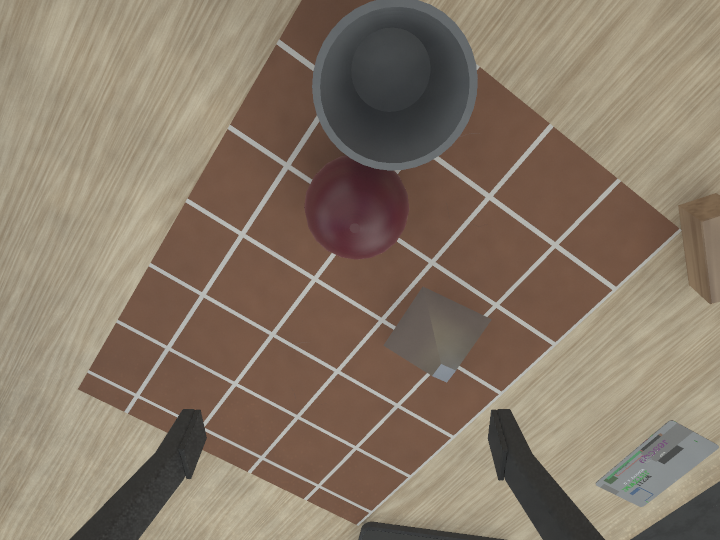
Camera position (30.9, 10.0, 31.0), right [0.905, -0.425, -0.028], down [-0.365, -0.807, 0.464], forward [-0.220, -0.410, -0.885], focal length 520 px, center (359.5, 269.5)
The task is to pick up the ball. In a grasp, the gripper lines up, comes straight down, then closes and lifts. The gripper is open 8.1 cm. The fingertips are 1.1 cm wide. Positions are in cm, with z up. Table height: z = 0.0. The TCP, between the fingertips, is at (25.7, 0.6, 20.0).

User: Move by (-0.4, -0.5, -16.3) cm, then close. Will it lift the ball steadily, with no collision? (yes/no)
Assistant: yes
